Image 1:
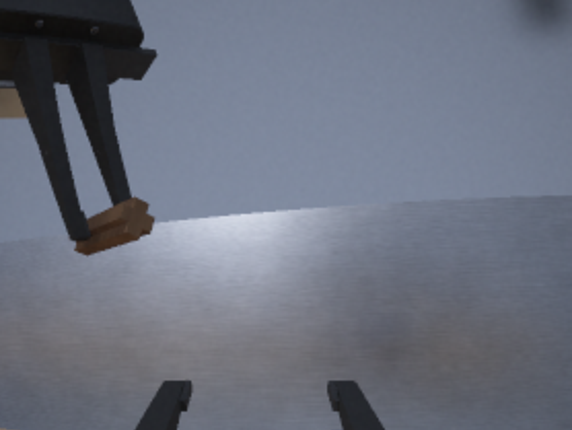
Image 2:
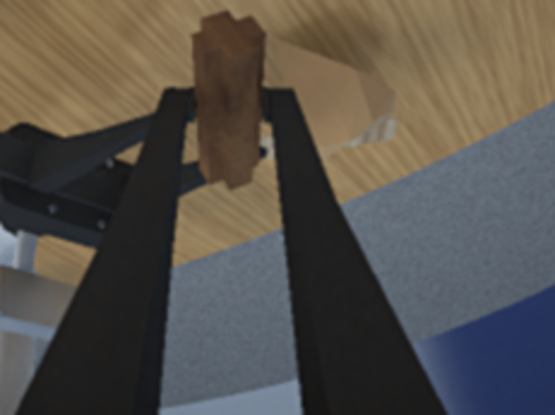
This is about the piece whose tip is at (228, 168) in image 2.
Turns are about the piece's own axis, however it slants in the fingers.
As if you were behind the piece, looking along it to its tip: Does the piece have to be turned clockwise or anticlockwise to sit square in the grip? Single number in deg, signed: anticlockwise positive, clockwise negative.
-26.0
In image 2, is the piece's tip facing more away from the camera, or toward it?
away
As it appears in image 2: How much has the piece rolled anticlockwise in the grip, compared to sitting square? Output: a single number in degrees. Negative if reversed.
+26.0
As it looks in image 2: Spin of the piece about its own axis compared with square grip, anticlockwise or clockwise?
anticlockwise
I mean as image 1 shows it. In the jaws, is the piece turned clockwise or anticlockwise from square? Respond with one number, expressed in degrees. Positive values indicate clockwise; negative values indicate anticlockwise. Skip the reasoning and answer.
+26.0
